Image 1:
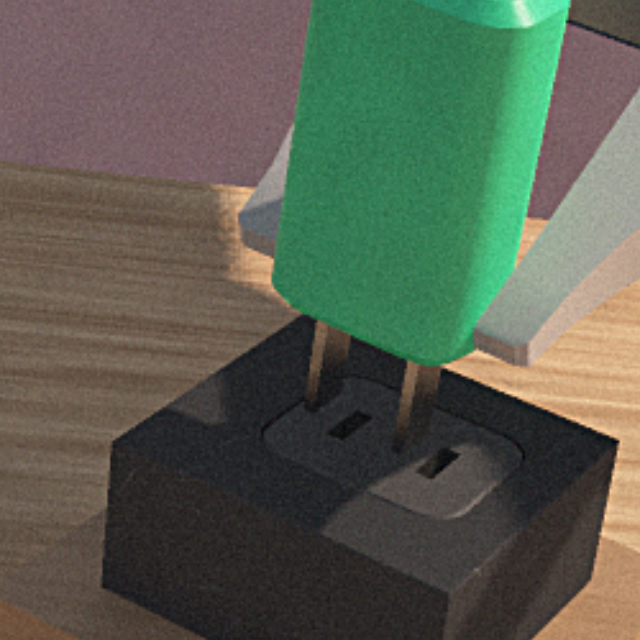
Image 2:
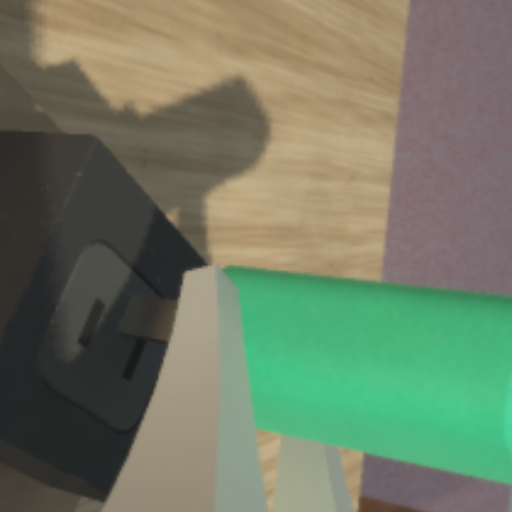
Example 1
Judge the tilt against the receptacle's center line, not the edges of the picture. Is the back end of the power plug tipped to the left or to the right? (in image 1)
right
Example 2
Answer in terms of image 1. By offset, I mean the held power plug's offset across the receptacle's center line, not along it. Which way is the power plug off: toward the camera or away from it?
Toward the camera, 2 mm.
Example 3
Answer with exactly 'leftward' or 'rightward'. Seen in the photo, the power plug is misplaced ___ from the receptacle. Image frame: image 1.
leftward
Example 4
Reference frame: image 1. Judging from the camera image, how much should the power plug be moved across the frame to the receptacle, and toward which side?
4 mm toward the right
